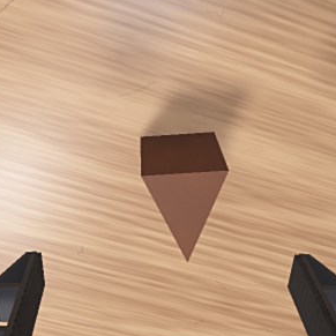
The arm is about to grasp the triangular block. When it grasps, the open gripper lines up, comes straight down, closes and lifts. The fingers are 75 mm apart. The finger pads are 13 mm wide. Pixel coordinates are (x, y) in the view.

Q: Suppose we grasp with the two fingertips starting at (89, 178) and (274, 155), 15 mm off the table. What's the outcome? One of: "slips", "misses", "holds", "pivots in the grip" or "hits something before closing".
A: holds
